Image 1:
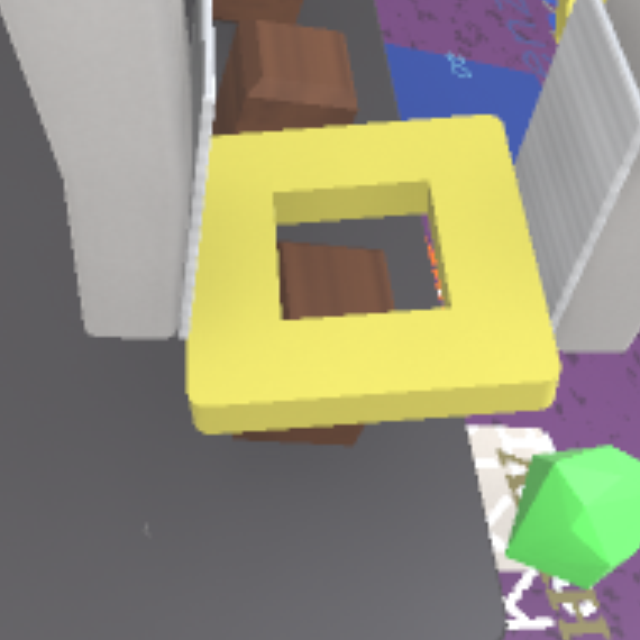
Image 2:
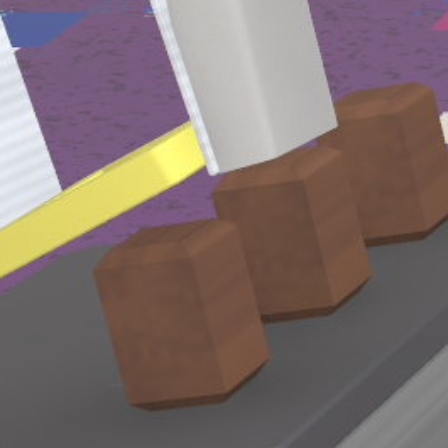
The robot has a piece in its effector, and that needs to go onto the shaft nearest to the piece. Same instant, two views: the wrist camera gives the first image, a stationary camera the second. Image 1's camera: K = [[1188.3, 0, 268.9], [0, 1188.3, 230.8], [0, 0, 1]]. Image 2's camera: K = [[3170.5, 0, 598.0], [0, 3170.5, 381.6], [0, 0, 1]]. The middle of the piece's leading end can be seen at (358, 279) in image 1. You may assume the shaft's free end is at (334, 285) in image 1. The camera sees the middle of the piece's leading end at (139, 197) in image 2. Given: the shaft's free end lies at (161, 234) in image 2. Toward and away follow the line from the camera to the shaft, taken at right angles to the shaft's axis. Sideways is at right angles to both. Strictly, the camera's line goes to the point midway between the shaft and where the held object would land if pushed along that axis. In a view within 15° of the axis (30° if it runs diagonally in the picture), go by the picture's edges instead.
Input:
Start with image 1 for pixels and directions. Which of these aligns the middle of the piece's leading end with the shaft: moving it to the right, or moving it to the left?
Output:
left
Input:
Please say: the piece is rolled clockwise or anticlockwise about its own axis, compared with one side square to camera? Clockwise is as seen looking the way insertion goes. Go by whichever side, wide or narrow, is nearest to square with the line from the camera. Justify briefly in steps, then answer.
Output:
Across its leading end, its midline runs from (193, 292) to (524, 266)
Square to the camera, that would run from (193, 281) to (526, 277)
So it's rolled about 5° anticlockwise
Answer: anticlockwise
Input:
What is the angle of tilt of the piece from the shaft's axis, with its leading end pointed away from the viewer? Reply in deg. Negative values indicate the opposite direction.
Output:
8
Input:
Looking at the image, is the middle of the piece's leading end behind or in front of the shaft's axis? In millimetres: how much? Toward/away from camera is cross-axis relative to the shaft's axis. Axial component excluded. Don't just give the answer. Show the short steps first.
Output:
Image 1: leading end at (358, 279), shaft at (334, 285)
Image 2: leading end at (139, 197), shaft at (161, 234)
Let g be the gap along the axis, d the offset away from image 1's camera, and s the offset to the right in image 1
s ≈ 2.1 mm
In image 1 it looks 1.7 mm out along the axis: 0.67 g + 0.75 d - 0.01 s = 1.7
In image 2 it looks 5.8 mm out along the axis: 0.98 g + 0.11 d - 0.16 s = 5.8
Solving: g = 6.7 mm, d = -3.7 mm
Answer: in front, 3.7 mm
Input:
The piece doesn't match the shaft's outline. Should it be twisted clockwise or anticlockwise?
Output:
anticlockwise
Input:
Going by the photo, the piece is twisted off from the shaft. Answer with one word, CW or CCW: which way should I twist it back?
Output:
CCW
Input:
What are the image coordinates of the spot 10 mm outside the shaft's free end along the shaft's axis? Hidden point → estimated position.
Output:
(359, 230)
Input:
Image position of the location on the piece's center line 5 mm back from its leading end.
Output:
(357, 251)
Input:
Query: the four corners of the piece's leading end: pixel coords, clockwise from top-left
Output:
(192, 170), (496, 146), (557, 410), (194, 437)
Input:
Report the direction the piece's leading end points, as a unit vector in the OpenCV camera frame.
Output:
[0.07, 0.64, 0.77]
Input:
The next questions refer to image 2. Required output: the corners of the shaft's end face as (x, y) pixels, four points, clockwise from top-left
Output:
(107, 251), (143, 228), (215, 217), (181, 241)
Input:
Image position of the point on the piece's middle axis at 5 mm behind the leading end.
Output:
(121, 166)
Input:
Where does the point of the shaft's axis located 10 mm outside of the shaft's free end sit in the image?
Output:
(144, 167)
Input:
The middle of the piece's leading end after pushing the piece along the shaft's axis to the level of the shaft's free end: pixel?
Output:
(150, 242)
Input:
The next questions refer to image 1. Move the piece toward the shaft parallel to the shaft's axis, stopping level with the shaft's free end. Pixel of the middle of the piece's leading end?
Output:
(341, 315)
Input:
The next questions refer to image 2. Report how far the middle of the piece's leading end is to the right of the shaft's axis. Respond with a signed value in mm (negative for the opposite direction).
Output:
-1.8
